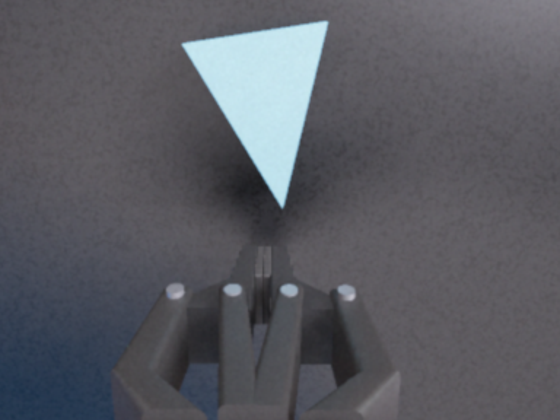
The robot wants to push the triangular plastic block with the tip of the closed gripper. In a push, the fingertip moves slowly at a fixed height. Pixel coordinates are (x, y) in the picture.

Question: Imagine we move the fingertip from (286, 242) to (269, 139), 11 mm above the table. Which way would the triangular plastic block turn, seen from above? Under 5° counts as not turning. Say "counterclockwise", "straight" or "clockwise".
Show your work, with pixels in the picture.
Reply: In the picture, it goes mostly up.
The center of mass is at (265, 90).
The push's line passes through the center of mass.
Pushing up, through the center of mass, slides it with almost no turn.
Answer: straight
